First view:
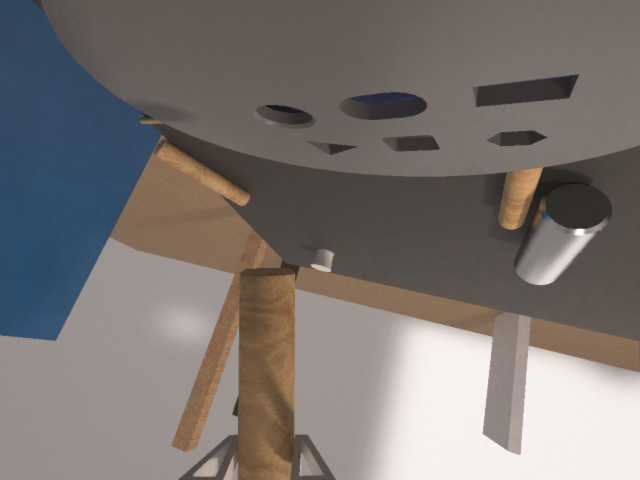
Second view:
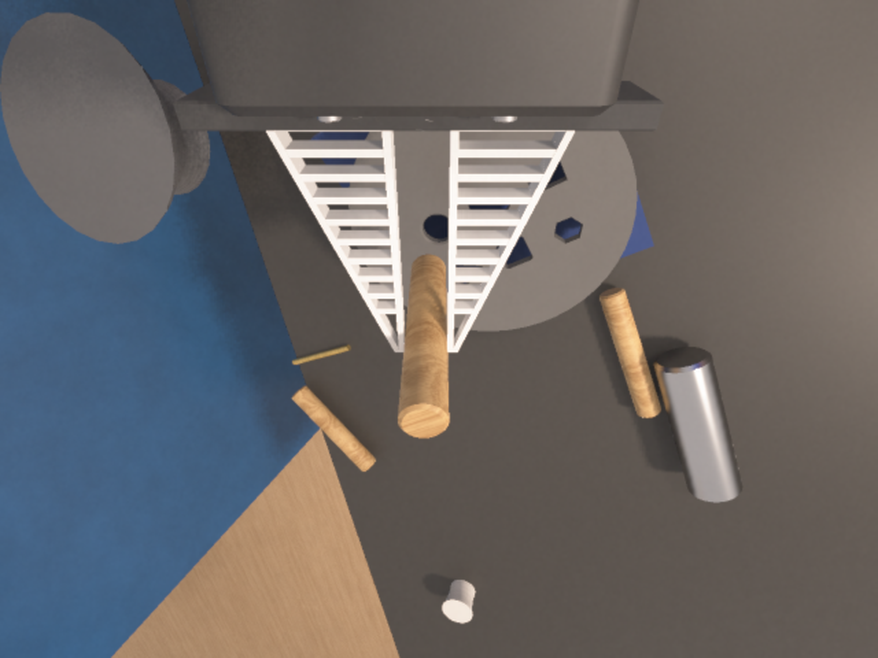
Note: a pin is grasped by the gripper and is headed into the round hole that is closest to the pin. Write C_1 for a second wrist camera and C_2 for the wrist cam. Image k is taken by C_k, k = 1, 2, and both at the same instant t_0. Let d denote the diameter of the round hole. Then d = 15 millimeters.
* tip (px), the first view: [267, 269]
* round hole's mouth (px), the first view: [284, 117]
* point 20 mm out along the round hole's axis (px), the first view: [276, 192]
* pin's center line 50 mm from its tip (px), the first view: [266, 469]
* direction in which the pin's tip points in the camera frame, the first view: [0.00, -1.00, 0.02]
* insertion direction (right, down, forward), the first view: [0.10, -0.99, -0.01]
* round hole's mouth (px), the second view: [437, 229]
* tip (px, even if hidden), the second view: [428, 268]
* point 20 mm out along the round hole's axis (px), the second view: [433, 251]
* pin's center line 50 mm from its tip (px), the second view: [425, 349]
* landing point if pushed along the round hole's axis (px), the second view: [438, 221]
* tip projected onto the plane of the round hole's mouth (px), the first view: [283, 111]
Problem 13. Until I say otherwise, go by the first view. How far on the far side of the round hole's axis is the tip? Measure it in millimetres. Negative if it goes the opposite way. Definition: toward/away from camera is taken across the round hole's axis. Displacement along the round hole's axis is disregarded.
-4
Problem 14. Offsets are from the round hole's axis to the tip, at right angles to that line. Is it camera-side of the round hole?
Yes.
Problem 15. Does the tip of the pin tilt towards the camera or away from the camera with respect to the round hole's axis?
away
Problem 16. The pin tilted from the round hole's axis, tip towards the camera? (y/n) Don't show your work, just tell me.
no
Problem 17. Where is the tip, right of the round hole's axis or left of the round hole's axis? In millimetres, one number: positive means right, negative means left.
0
